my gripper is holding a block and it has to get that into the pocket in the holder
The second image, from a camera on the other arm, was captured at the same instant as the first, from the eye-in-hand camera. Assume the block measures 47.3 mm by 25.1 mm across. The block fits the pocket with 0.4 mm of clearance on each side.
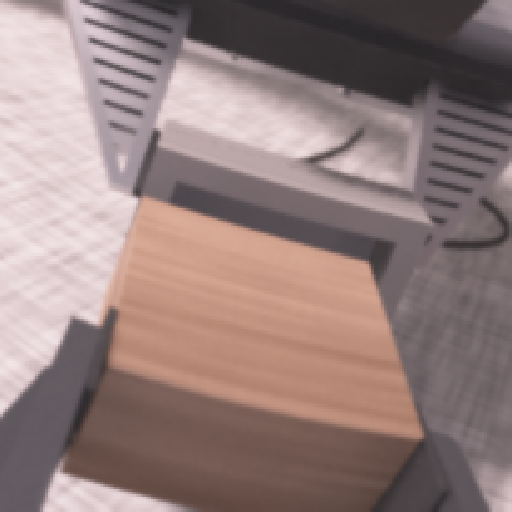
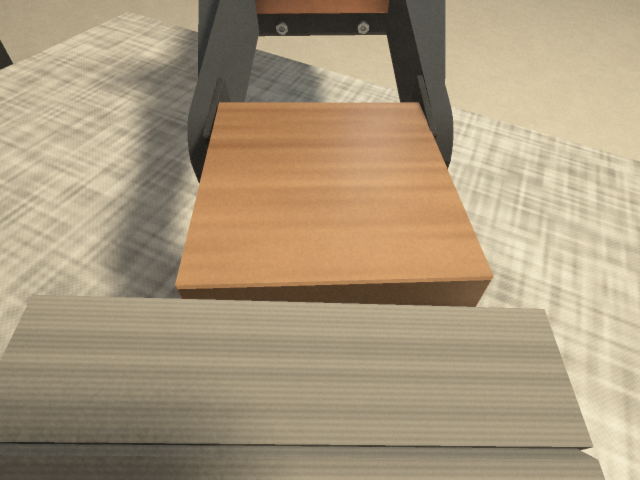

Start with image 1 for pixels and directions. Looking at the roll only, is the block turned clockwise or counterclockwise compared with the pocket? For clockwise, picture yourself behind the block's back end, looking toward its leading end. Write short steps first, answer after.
Across its leading end, its midline runs from [123, 246] to [343, 309]
Matched to the pocket, that would run from [122, 248] to [345, 307]
So it's rolled about 2° clockwise
=> clockwise

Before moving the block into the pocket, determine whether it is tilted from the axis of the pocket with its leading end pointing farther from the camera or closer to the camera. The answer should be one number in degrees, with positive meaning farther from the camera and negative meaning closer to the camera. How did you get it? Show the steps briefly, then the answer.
Leading end at [236, 281]
50 mm back along its center line: [239, 452]
If it were straight, that would be at [236, 421]
The difference has a component of 32.3 px farther from the camera
At about 5.12 px/mm, that's 32.3 / 5.12 = 6.3 mm
Its back end leans asin(6.3 / 50) = 7° that way, so its leading end points closer to the camera
=> -7

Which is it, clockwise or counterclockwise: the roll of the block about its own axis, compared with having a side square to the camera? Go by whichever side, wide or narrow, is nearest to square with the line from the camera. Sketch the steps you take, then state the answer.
Across its leading end, its midline runs from [123, 246] to [343, 309]
Square to the camera, that would run from [118, 282] to [353, 274]
So it's rolled about 22° clockwise
=> clockwise

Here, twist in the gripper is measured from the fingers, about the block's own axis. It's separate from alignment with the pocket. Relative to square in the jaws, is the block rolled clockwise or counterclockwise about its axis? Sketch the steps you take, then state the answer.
Across its leading end, its midline runs from [123, 246] to [343, 309]
Square in the fingers, that would run from [125, 242] to [341, 313]
So it's rolled about 2° counterclockwise
=> counterclockwise

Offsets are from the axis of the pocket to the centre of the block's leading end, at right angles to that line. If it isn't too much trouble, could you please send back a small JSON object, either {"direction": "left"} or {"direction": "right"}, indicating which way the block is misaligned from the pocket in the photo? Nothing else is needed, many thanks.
{"direction": "left"}

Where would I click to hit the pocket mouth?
[267, 268]

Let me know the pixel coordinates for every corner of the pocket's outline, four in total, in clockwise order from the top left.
[176, 180], [396, 243], [352, 345], [139, 286]

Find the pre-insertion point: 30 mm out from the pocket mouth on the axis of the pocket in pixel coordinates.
[274, 337]

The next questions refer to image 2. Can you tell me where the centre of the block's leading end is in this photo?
[334, 326]

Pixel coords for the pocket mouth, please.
[296, 356]

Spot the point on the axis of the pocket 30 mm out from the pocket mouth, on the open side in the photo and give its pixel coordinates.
[302, 209]

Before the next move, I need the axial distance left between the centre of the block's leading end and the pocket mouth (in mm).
6.1

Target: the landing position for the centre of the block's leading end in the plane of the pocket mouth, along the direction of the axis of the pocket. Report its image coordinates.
[334, 361]

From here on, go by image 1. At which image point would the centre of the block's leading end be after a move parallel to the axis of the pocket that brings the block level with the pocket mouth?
[235, 268]

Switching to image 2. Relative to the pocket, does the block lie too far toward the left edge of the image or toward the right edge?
It lies too far toward the right edge.
